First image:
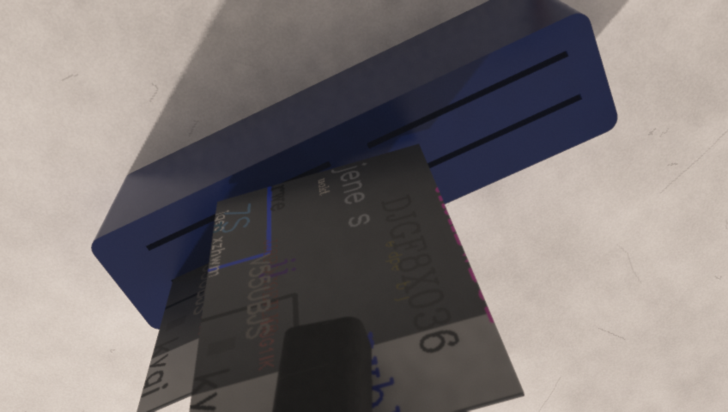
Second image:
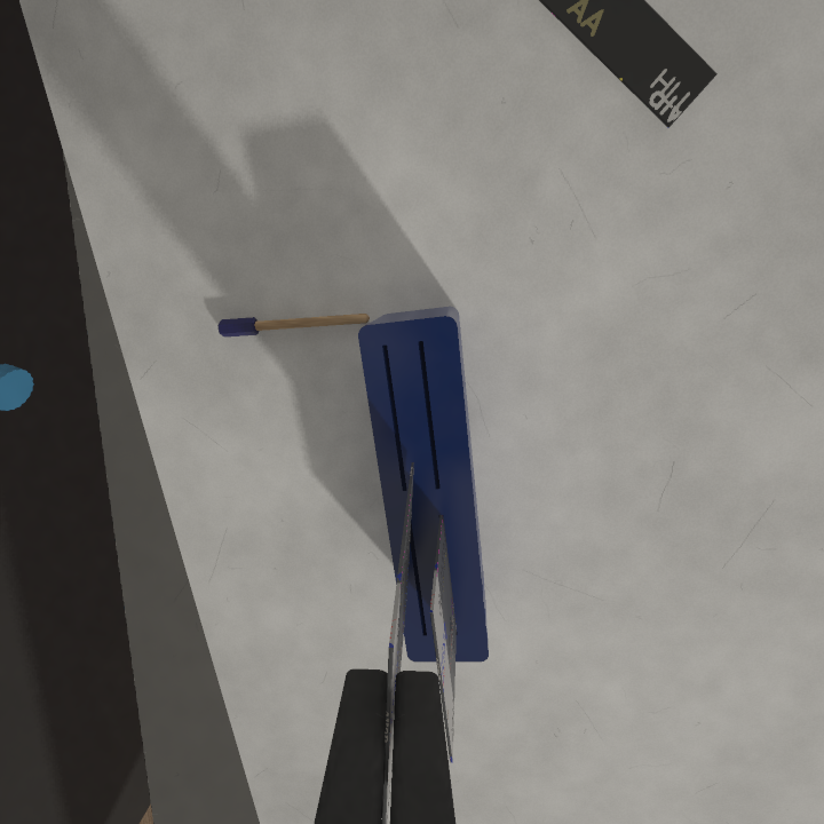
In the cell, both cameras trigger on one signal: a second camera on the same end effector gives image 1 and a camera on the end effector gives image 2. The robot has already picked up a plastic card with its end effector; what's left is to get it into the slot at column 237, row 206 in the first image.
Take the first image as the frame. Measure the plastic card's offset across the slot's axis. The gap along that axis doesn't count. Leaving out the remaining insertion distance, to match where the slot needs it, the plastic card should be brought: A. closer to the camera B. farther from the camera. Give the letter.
B
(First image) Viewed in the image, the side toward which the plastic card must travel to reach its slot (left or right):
Left
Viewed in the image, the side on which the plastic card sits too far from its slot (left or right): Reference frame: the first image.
Right
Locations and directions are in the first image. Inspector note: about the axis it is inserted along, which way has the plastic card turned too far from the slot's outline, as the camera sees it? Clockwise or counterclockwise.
clockwise
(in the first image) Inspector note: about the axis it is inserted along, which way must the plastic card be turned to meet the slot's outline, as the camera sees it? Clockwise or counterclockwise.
counterclockwise
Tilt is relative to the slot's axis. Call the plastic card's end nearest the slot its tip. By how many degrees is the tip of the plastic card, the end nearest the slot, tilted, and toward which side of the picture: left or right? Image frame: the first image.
2° to the left
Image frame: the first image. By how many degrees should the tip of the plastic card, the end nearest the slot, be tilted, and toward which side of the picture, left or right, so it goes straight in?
2° to the right
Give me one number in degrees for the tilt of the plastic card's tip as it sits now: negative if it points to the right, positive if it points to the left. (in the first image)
+2°
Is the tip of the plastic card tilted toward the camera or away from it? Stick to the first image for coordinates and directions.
toward
